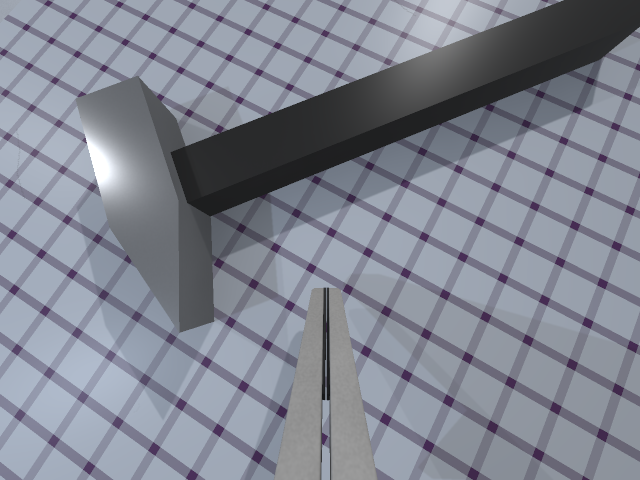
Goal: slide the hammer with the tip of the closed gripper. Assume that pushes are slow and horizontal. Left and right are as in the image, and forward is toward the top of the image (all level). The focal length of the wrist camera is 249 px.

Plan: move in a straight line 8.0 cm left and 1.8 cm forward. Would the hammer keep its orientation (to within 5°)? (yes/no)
no

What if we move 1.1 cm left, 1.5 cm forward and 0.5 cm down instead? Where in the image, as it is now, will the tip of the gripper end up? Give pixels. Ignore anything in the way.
(299, 256)

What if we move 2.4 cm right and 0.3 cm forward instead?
(388, 282)

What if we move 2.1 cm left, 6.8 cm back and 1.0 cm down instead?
(273, 469)

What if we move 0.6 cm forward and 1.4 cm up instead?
(326, 274)

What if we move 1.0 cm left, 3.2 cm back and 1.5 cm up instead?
(293, 394)
